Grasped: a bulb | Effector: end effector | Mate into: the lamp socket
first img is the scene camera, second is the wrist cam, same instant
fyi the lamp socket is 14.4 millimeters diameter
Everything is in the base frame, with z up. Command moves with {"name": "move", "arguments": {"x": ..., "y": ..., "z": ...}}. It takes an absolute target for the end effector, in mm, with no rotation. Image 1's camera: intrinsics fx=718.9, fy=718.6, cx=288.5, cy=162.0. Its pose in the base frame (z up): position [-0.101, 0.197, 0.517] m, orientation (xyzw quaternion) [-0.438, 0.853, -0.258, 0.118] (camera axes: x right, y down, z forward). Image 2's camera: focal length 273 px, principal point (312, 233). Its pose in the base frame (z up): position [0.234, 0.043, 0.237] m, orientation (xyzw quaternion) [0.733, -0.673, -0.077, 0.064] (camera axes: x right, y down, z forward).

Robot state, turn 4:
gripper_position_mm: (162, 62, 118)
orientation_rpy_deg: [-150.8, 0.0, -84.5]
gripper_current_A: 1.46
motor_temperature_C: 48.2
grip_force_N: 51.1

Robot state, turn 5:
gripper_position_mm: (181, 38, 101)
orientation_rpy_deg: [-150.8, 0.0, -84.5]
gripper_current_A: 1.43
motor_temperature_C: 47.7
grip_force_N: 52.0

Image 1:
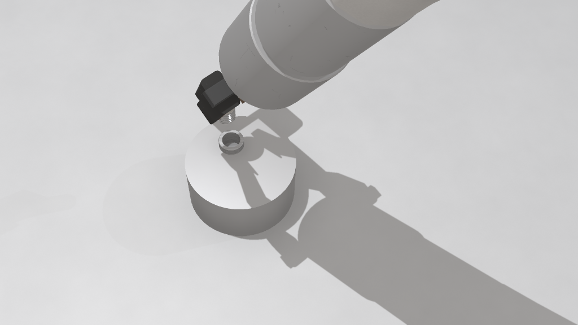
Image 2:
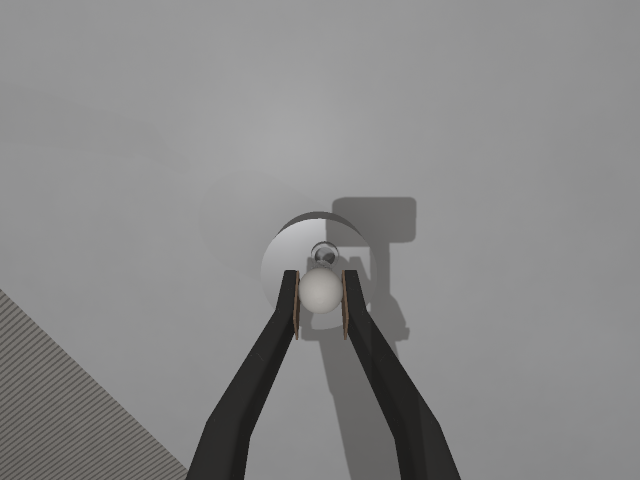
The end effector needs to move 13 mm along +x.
{"name": "move", "arguments": {"x": 194, "y": 38, "z": 101}}
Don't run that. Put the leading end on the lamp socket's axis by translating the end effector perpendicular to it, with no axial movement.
{"name": "move", "arguments": {"x": 181, "y": 36, "z": 101}}
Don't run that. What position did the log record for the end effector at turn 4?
(162, 62, 118)
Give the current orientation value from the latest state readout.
[-150.8, 0.0, -84.5]
